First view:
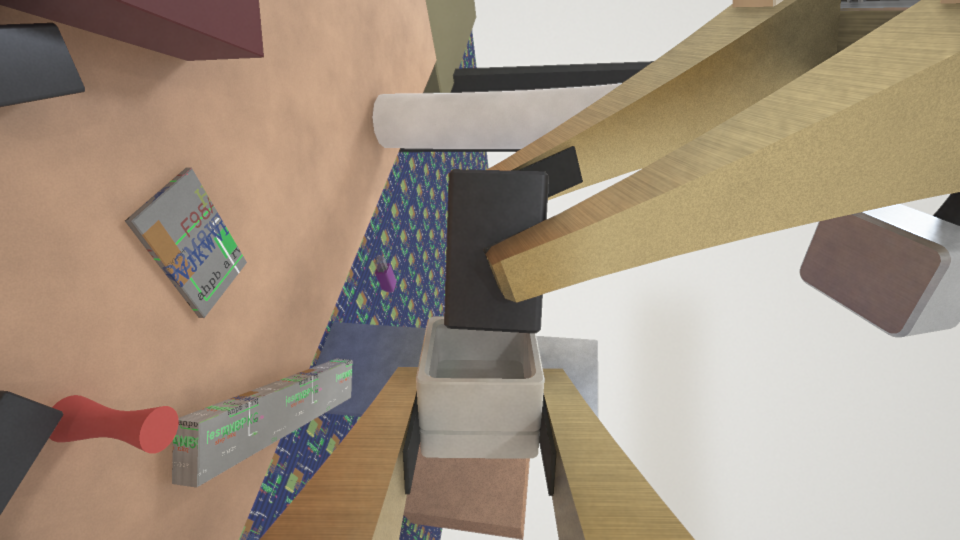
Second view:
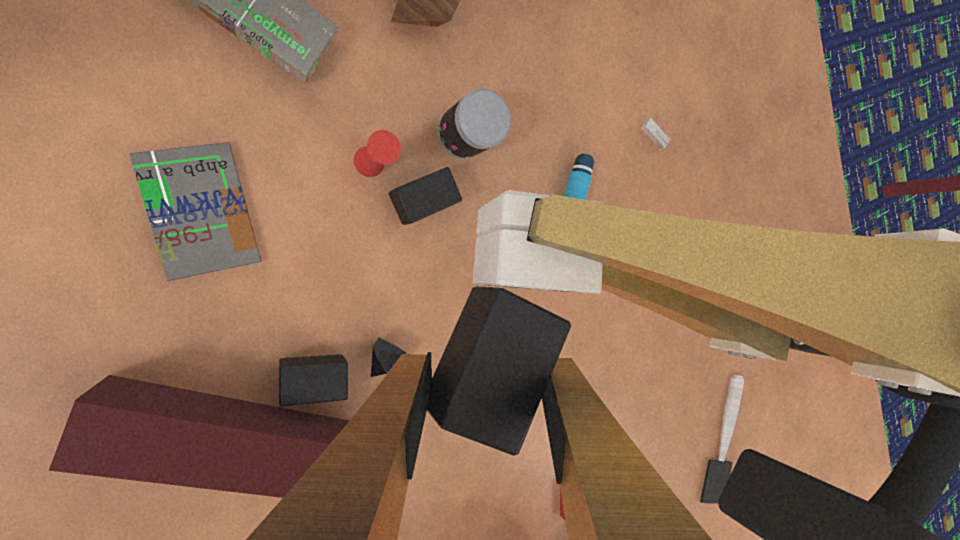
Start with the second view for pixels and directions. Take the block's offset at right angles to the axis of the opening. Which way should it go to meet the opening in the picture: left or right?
Right

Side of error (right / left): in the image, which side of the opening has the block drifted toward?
Left

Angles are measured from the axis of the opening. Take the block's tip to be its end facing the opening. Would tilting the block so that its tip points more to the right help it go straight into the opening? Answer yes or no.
no

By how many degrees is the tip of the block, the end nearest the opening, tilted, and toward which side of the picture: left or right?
18.7° to the right

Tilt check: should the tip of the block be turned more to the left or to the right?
left

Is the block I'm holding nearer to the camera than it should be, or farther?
It's nearer than it should be.

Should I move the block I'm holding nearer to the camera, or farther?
I should move it farther.

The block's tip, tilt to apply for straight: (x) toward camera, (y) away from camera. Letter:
x
